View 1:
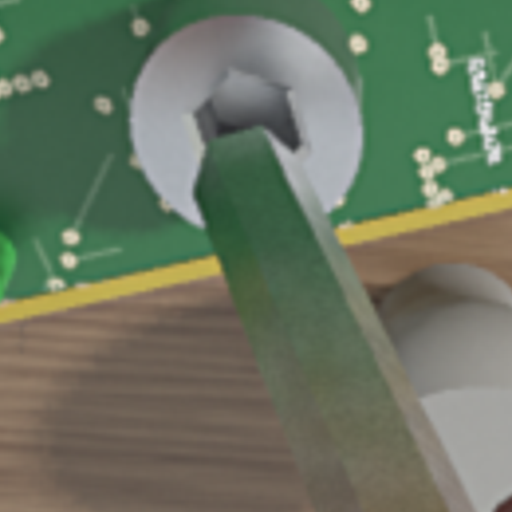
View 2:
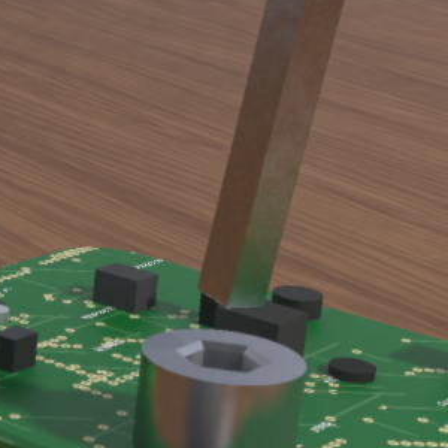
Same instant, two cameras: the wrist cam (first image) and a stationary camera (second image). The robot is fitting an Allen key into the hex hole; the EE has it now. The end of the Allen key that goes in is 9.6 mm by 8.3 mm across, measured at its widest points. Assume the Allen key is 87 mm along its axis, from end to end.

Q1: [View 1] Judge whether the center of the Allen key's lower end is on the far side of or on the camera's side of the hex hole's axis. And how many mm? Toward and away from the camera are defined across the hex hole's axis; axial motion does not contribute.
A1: Camera's side, 0.1 mm

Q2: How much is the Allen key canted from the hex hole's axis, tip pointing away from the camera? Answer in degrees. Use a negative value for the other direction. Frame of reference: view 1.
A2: -3.9

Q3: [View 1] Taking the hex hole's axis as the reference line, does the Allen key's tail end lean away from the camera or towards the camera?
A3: Away

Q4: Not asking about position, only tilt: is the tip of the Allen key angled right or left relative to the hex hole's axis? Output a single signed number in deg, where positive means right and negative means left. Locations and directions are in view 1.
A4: -16.6
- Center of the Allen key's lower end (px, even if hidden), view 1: (244, 174)
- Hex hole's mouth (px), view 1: (247, 134)
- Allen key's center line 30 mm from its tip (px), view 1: (343, 396)
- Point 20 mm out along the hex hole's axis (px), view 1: (235, 236)
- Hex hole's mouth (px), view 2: (223, 356)
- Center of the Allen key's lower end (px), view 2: (232, 290)
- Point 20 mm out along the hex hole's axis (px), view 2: (240, 202)
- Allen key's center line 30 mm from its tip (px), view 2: (285, 79)
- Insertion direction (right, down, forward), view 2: [-0.06, 0.97, 0.23]
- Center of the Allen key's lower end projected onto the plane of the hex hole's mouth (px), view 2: (224, 356)
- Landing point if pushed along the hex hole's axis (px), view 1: (249, 133)
